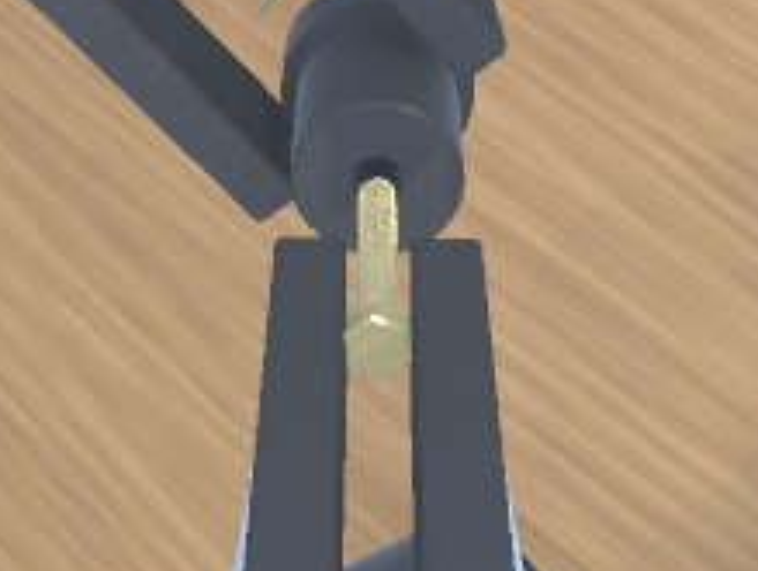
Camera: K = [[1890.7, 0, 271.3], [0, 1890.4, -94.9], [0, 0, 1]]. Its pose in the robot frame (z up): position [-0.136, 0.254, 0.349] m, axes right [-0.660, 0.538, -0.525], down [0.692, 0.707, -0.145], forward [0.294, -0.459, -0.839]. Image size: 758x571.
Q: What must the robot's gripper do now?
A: It's lined up and straight, so push it straight in.
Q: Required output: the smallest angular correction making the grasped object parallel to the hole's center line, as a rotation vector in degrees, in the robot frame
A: [0, 0, 0]
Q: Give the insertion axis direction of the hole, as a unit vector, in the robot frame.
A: [0.00, -0.65, -0.76]
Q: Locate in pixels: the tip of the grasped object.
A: [377, 194]
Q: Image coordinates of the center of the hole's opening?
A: [377, 181]
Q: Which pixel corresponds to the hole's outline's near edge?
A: [377, 156]
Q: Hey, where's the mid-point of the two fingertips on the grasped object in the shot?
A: [378, 311]
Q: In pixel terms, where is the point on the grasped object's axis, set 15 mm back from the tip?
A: [377, 298]
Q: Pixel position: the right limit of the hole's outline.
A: [405, 181]
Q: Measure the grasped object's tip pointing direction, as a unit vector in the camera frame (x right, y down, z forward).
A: [0.05, -0.35, 0.94]
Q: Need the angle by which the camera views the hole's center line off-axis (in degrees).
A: 29
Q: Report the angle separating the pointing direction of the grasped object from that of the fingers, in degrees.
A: 0
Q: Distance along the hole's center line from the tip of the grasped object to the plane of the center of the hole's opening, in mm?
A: 2 mm
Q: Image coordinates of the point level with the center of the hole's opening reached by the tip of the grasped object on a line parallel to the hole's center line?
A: [377, 181]
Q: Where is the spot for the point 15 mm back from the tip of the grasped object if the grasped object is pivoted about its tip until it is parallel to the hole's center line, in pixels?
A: [377, 297]
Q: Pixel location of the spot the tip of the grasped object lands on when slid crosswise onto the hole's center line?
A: [377, 194]
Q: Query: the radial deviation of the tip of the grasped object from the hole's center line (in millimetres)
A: 0
